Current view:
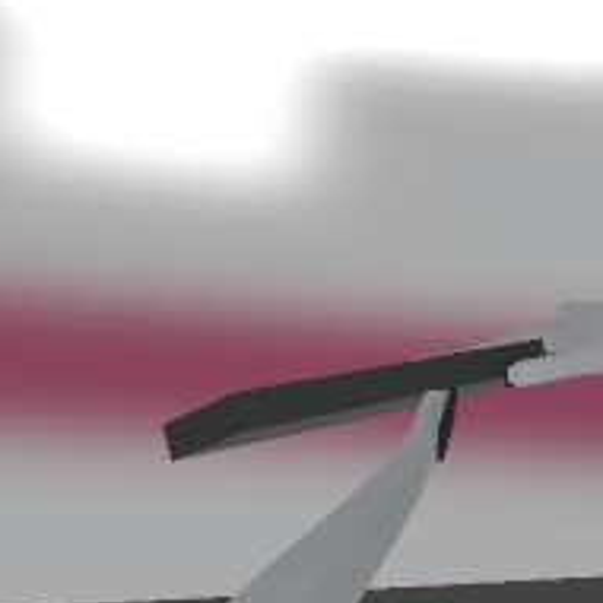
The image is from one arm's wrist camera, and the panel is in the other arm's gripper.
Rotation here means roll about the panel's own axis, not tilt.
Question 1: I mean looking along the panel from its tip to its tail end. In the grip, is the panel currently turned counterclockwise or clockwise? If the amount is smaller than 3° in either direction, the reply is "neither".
Counterclockwise
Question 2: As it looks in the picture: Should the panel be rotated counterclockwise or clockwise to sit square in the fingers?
Clockwise
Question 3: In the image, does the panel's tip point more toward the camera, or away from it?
Toward
